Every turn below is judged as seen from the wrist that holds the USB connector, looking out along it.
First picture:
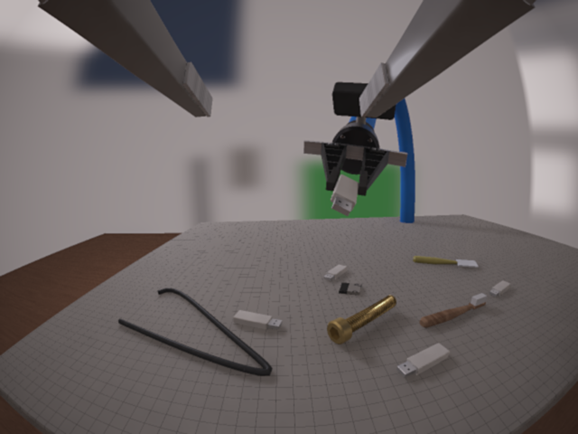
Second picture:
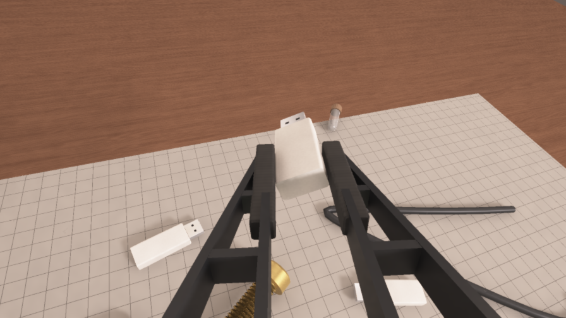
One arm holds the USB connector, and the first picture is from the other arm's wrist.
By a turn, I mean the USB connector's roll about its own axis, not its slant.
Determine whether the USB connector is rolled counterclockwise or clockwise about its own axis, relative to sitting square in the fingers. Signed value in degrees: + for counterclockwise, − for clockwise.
20

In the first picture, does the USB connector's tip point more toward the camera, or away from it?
toward
